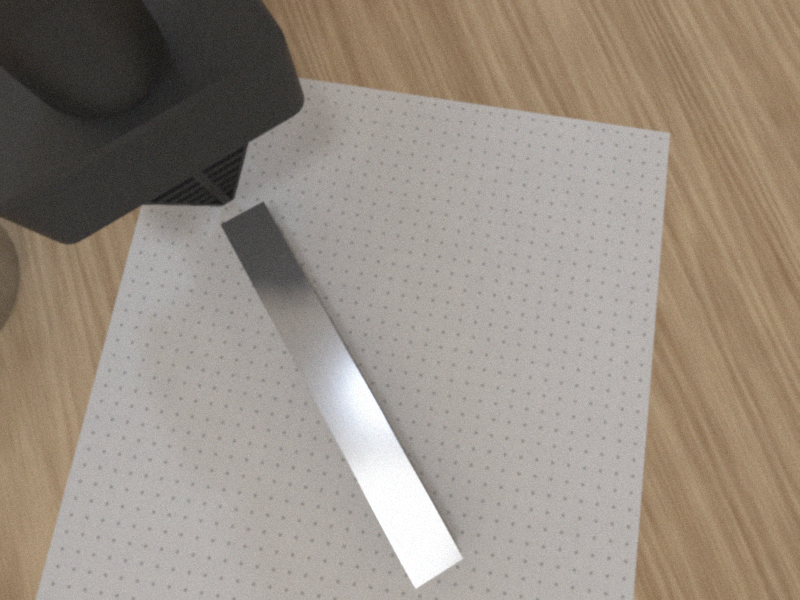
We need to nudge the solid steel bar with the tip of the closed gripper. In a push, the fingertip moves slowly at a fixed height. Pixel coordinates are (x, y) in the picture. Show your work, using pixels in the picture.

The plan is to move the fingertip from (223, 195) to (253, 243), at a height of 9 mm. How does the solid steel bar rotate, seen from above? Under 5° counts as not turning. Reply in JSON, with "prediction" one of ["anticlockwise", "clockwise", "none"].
Center of mass: (337, 382)
Looking along the push, its line passes 1 mm left of the center of mass.
That leaves almost no lever to turn it.
Answer: {"prediction": "none"}
